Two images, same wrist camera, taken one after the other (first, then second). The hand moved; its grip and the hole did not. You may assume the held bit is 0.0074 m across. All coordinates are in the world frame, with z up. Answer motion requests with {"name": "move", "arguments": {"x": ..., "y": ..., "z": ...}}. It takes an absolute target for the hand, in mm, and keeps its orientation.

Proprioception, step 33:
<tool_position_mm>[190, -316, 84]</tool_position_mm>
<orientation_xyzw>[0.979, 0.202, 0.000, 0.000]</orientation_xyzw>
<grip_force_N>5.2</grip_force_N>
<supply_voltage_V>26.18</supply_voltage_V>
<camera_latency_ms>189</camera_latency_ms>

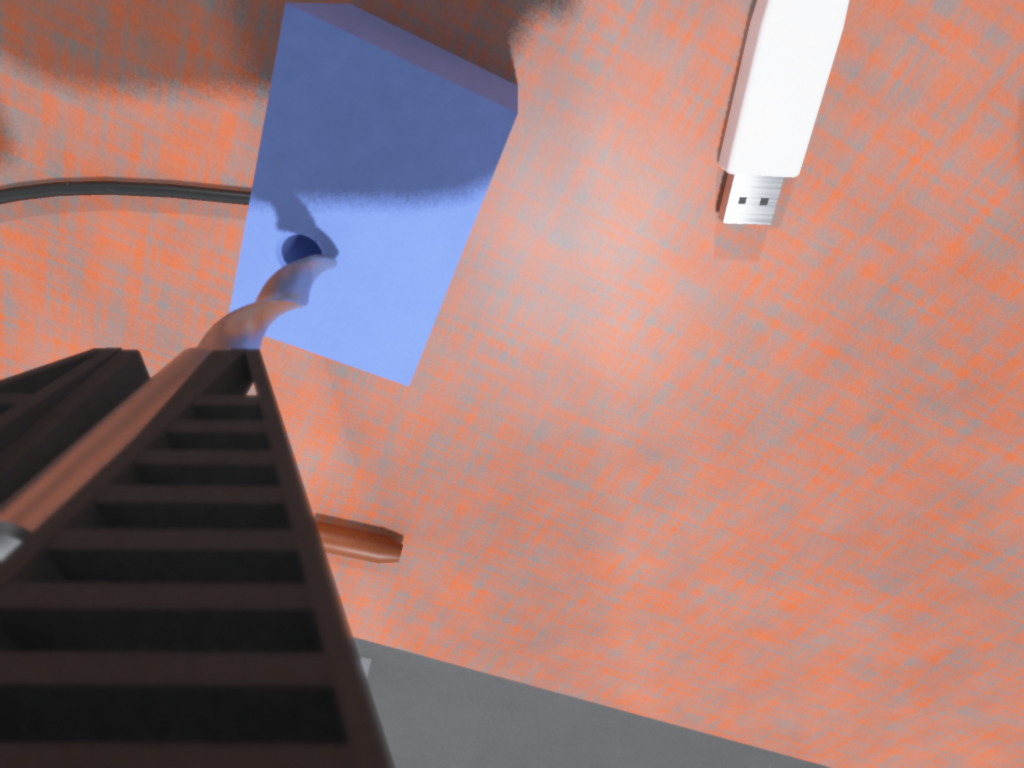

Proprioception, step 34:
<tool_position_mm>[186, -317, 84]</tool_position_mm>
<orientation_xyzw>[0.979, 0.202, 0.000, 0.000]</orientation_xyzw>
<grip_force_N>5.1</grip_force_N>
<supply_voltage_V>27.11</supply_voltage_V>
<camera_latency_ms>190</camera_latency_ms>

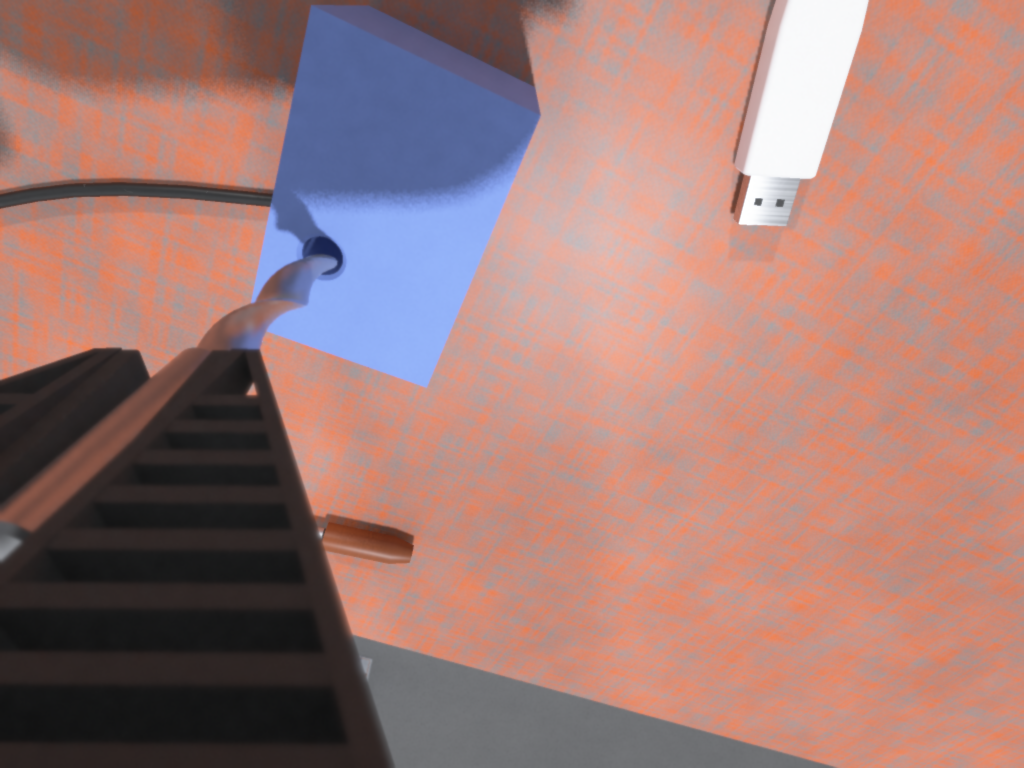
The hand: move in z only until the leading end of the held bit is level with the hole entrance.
{"name": "move", "arguments": {"x": 186, "y": -317, "z": 82}}
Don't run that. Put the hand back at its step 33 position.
{"name": "move", "arguments": {"x": 190, "y": -316, "z": 84}}
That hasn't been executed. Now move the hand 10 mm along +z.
{"name": "move", "arguments": {"x": 186, "y": -317, "z": 94}}
